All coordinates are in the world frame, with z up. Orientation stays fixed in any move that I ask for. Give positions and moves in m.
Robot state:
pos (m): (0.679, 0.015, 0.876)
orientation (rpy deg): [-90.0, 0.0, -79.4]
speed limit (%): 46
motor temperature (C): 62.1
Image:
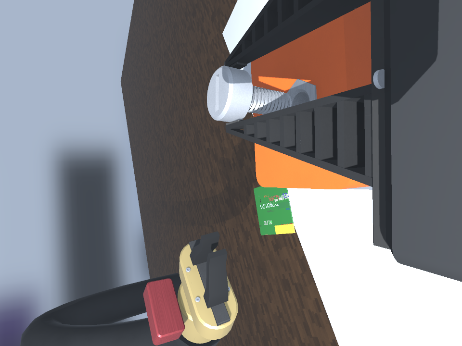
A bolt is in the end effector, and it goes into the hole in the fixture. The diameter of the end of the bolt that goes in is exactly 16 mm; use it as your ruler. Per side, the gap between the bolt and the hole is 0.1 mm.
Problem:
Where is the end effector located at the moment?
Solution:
(0.679, 0.015, 0.876)

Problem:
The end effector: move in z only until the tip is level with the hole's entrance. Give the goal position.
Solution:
(0.679, 0.015, 0.869)

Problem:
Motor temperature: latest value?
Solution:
62.1 C

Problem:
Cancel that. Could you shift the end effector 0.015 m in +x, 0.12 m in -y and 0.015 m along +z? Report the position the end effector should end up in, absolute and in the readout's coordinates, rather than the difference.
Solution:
(0.694, -0.105, 0.891)
